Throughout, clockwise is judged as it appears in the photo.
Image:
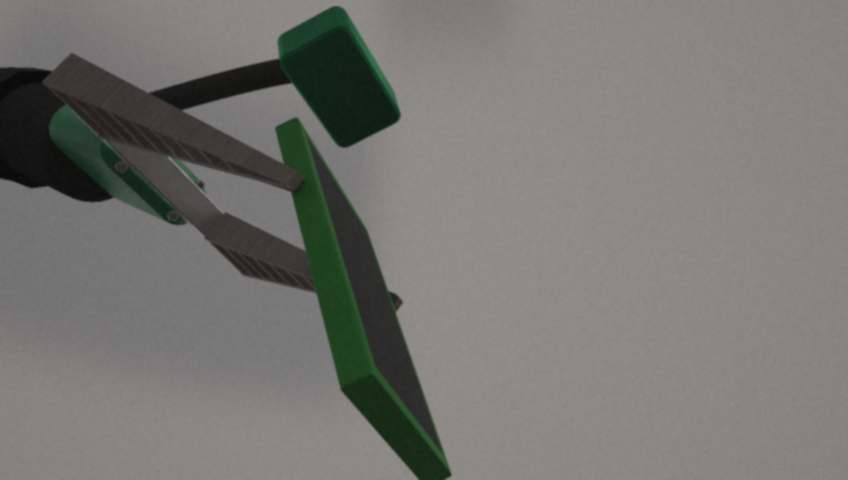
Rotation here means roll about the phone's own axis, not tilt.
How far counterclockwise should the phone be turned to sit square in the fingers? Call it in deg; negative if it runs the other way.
4.9
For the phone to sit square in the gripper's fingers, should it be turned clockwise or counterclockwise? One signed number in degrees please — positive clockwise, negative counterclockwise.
-4.9
